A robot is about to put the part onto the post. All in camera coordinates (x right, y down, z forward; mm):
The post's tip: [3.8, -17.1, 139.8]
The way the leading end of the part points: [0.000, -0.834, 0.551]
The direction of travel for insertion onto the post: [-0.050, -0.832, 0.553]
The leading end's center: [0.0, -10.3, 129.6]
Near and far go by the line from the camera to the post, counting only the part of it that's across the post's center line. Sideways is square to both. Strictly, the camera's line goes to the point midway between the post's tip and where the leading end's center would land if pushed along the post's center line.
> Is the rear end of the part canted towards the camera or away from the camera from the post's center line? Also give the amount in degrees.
0°
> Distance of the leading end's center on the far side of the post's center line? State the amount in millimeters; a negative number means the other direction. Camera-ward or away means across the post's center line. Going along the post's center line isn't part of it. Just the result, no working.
-5.0
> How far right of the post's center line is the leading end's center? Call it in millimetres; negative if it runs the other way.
-4.0
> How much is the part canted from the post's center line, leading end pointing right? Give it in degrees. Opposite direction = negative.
3
